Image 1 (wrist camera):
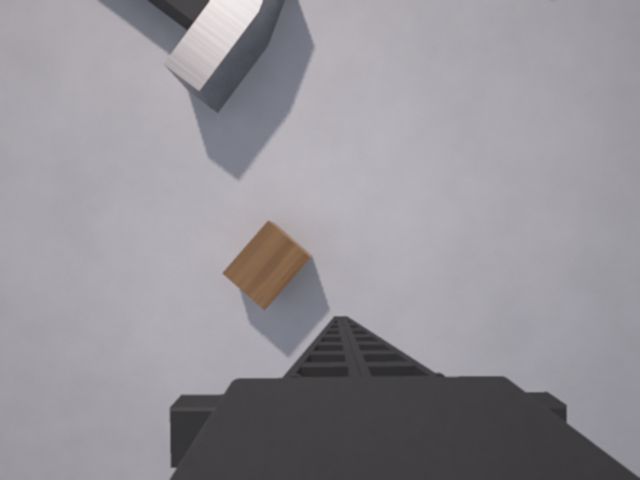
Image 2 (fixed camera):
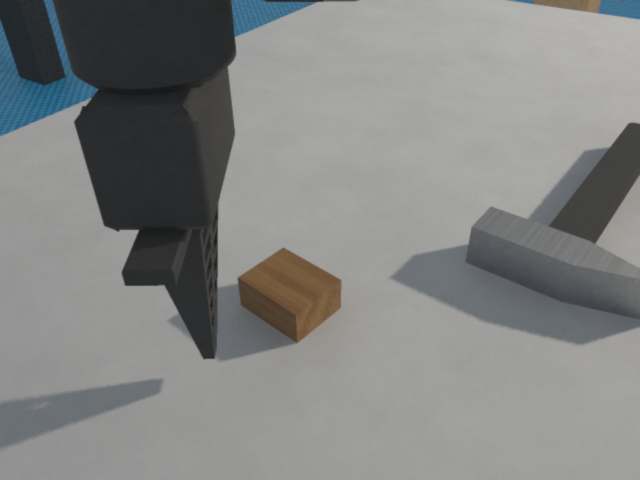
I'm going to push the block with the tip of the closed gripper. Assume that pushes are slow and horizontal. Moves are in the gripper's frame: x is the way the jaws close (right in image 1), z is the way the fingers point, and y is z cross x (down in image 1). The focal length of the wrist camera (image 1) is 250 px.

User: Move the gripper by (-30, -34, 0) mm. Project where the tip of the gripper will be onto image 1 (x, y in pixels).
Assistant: (287, 261)

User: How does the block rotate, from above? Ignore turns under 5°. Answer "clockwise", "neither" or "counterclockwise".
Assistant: counterclockwise
